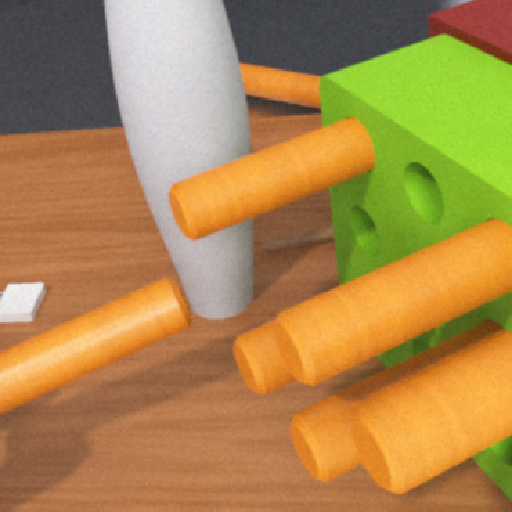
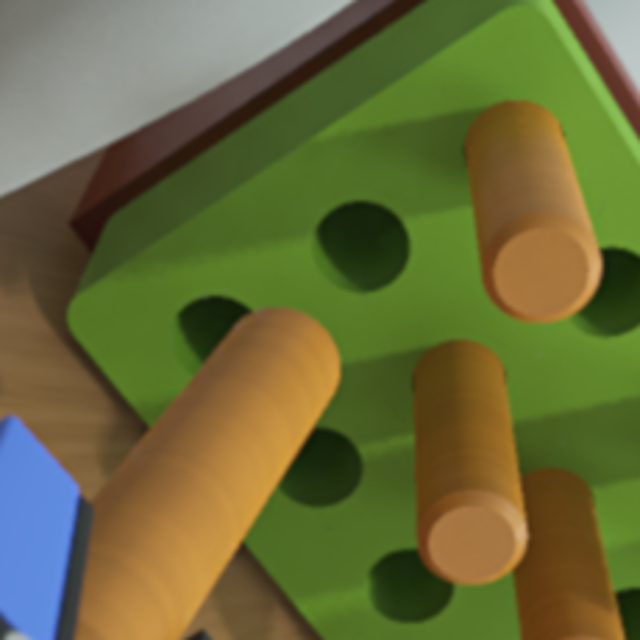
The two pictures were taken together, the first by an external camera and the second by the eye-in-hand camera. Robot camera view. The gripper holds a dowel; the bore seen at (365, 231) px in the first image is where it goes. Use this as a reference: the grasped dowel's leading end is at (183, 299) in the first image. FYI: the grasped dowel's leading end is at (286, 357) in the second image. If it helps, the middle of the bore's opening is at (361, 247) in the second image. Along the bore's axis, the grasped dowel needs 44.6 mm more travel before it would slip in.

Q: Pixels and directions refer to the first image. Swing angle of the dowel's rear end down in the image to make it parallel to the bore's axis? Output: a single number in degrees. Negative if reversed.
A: -2
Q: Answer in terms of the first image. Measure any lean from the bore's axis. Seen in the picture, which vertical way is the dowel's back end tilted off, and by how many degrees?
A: Down, 2°
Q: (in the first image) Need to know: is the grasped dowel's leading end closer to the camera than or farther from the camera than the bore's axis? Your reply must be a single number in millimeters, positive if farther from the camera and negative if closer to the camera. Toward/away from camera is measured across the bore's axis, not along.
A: 8.1
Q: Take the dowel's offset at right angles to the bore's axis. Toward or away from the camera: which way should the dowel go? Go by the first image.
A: Toward the camera
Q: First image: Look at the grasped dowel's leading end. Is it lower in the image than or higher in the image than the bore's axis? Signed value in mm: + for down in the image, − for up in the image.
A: -1.9
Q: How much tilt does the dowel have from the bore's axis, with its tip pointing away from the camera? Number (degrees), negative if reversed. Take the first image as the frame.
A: -12
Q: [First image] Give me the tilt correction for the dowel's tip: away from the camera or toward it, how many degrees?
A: Away from the camera, 12°
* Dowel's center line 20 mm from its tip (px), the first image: (103, 336)
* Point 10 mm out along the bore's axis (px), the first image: (328, 247)
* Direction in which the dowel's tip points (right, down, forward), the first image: [0.91, -0.41, 0.09]
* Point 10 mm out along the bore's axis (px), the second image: (360, 275)
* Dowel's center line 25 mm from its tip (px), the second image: (213, 457)
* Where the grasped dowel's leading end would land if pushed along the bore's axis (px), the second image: (305, 218)
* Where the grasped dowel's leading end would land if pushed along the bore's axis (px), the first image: (349, 229)
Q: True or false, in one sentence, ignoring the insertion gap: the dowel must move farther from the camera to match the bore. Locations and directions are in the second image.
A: True, it must move farther from the camera.
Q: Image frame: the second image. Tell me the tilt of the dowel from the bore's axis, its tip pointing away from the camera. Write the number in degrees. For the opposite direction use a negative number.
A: 0
